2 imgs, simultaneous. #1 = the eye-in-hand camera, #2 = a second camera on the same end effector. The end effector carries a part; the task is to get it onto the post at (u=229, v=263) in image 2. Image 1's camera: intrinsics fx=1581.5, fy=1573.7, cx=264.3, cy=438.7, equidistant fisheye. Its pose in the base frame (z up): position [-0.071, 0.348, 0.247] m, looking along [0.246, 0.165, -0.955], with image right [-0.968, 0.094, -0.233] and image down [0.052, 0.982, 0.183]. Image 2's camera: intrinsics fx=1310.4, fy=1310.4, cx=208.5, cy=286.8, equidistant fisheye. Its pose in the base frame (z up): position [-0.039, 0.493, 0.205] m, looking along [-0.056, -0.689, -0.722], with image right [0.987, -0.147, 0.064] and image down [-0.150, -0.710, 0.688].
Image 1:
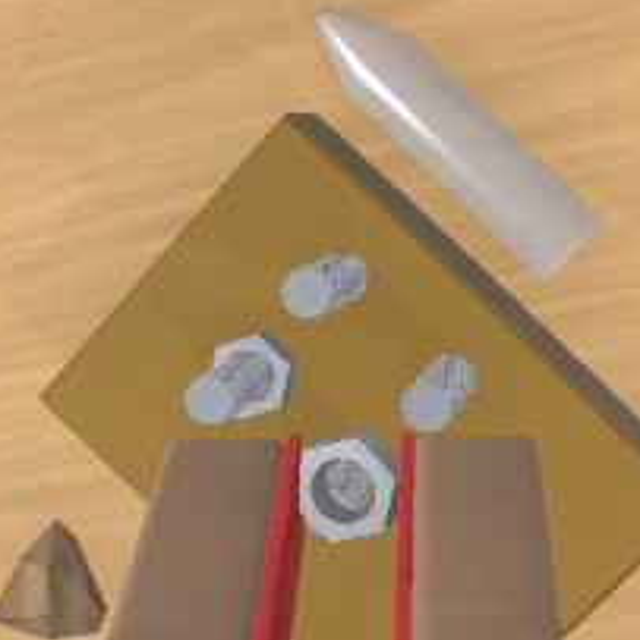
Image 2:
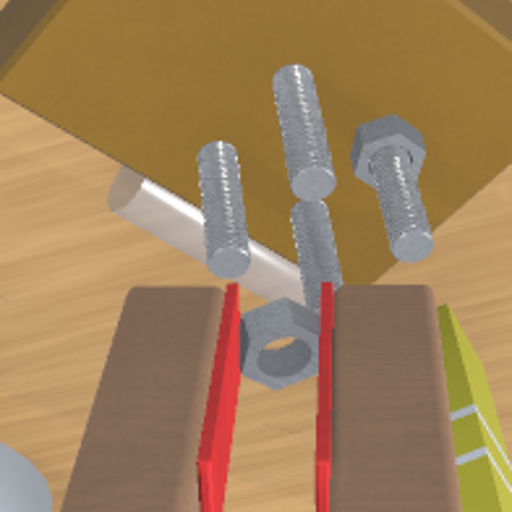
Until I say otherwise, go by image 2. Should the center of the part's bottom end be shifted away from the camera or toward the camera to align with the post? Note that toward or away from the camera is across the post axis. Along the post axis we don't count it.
Away
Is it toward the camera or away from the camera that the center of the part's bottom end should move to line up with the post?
Away
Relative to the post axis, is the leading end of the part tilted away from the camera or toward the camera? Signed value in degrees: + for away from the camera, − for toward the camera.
2
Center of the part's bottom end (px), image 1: [357, 478]
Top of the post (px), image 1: [426, 407]
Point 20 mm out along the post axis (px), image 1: [399, 440]
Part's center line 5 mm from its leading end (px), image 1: [343, 490]
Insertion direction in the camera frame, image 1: [0.23, -0.18, 0.96]
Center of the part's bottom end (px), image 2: [275, 329]
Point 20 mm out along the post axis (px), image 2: [241, 373]
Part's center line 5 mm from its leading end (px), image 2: [284, 357]
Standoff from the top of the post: 17.4 mm
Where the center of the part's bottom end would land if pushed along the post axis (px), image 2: [262, 235]
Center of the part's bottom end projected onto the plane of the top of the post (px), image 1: [385, 446]
